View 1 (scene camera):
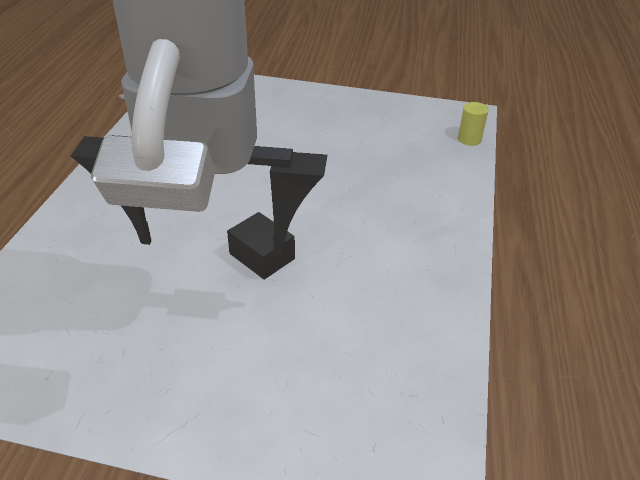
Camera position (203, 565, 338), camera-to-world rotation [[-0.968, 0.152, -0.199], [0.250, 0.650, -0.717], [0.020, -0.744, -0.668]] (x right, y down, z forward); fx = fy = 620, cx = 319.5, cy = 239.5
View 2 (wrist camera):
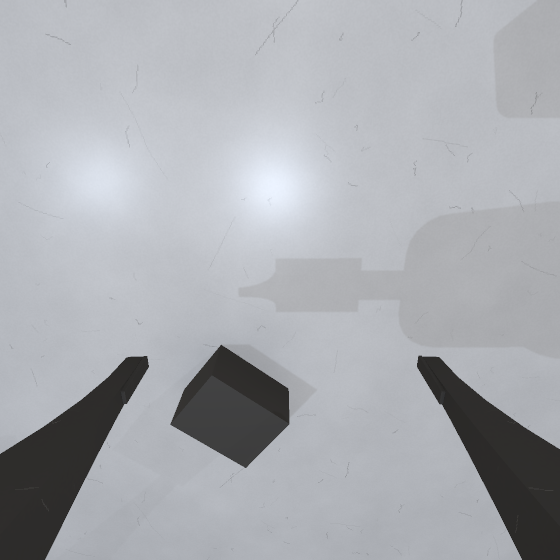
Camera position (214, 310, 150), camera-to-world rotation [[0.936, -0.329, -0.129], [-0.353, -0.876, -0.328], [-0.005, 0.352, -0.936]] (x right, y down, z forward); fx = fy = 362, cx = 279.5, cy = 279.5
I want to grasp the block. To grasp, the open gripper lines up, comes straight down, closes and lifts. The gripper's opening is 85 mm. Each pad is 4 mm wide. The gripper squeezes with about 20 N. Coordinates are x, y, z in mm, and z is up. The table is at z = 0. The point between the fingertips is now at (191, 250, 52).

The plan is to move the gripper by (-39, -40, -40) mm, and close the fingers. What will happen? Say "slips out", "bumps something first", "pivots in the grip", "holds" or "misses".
holds
